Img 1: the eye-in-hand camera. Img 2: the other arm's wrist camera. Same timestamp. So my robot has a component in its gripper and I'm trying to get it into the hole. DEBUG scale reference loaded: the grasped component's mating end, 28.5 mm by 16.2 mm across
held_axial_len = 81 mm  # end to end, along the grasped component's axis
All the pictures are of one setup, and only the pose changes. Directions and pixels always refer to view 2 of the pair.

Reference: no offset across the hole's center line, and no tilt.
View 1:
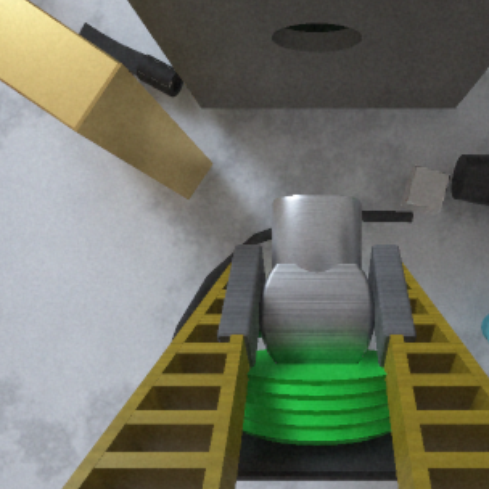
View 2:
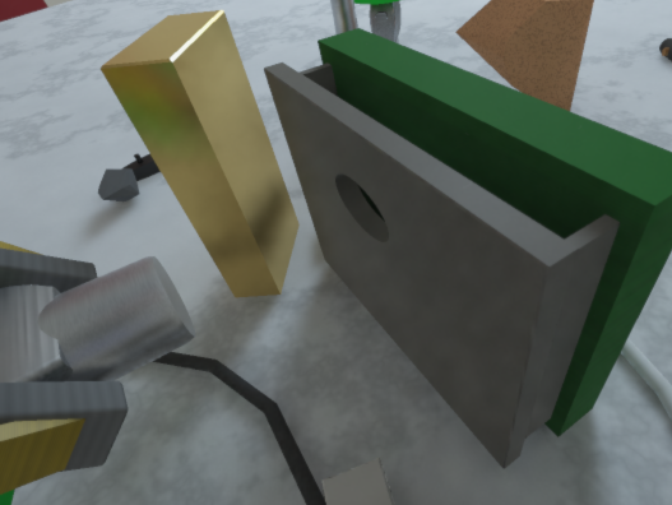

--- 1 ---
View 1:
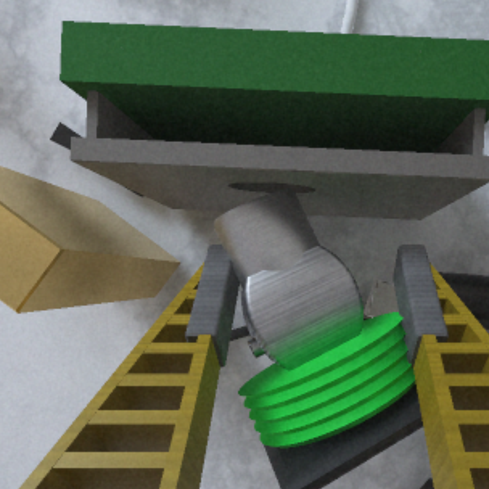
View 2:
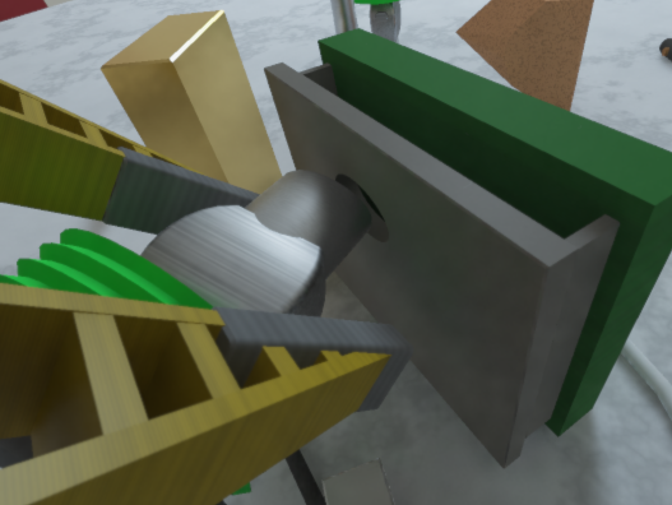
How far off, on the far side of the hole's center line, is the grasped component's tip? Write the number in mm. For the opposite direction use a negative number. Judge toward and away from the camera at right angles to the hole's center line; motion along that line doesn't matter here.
2.8
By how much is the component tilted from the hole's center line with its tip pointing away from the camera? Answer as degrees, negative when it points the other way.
23
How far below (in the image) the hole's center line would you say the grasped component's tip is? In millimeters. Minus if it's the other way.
-5.3
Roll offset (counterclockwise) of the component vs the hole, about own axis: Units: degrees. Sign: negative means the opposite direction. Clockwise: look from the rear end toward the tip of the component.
-14
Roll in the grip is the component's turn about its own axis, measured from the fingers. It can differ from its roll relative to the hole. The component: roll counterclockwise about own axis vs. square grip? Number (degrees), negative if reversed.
-14
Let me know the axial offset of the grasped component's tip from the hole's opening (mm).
6.3 mm

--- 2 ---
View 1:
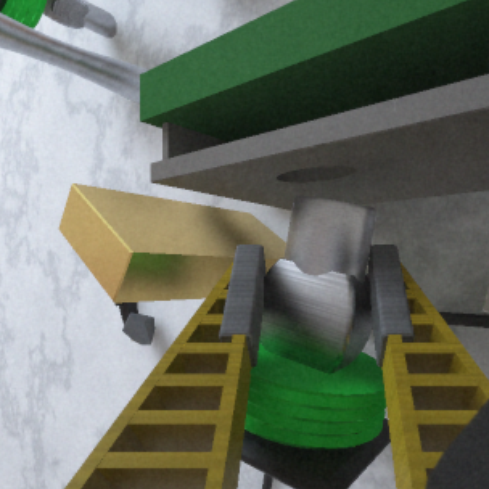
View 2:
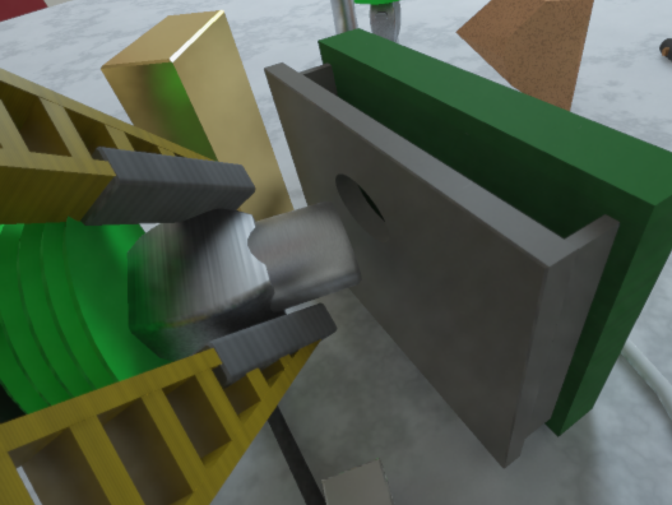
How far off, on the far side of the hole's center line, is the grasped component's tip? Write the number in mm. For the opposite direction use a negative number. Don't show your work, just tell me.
-1.9
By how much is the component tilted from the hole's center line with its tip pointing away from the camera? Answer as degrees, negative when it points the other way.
-10
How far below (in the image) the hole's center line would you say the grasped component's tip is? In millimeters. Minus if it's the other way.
6.0
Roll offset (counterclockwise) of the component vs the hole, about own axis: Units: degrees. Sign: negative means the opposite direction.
-7
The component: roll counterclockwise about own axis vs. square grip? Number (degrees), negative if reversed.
29
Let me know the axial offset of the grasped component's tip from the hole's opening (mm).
8.5 mm

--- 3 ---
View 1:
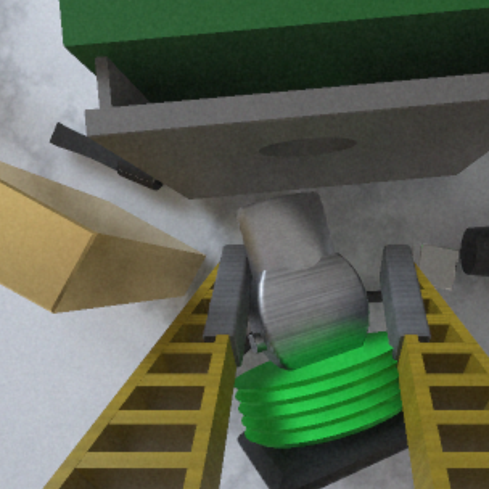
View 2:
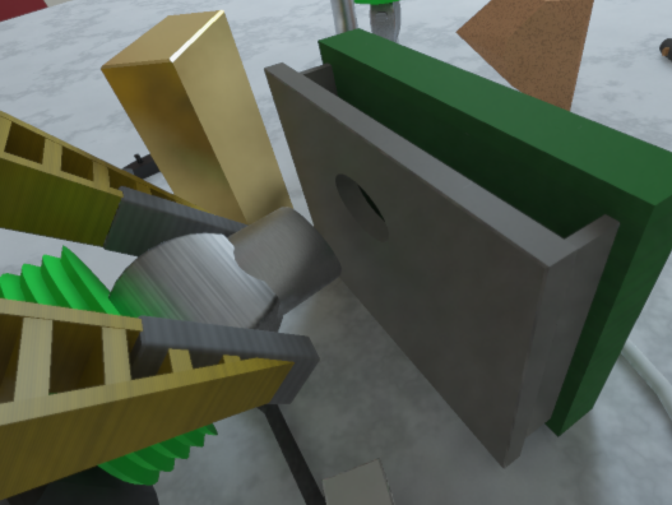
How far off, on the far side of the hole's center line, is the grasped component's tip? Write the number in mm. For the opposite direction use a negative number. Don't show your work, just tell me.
15.7
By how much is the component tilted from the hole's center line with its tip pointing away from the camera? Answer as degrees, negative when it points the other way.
8
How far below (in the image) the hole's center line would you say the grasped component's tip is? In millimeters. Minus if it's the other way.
2.5
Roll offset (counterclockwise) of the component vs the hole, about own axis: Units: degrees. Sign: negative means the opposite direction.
-21
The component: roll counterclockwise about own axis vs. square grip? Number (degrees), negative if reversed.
-21
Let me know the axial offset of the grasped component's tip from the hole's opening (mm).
12.8 mm

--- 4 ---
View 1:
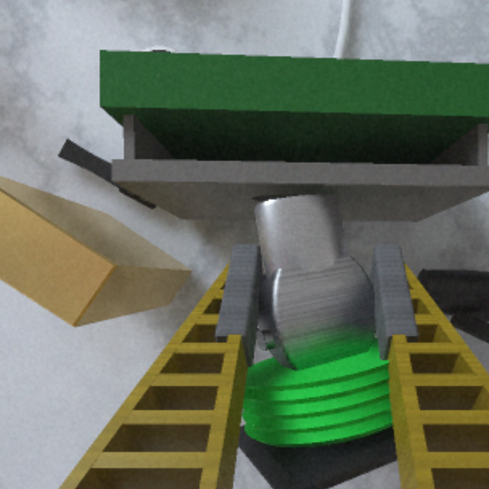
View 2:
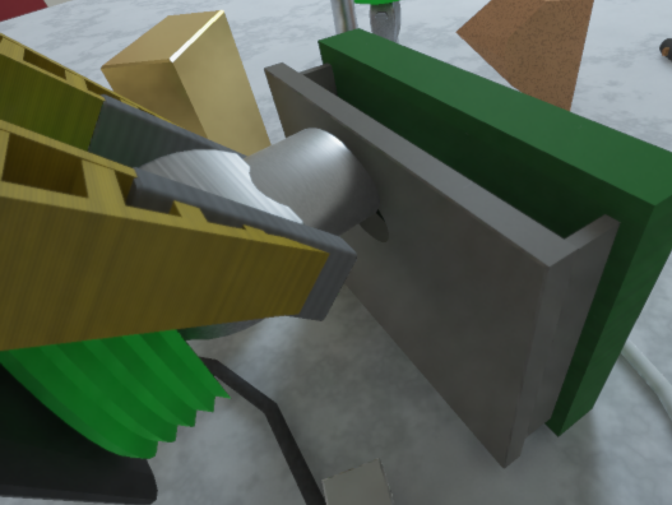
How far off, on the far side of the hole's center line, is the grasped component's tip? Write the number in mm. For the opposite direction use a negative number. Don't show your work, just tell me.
-8.5
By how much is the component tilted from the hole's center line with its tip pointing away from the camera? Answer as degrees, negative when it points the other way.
9
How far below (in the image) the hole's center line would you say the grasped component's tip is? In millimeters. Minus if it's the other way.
-10.6
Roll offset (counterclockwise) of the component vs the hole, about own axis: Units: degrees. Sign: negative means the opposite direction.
-20
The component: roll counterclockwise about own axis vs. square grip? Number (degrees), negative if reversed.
-24
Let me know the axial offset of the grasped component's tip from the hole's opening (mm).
2.9 mm
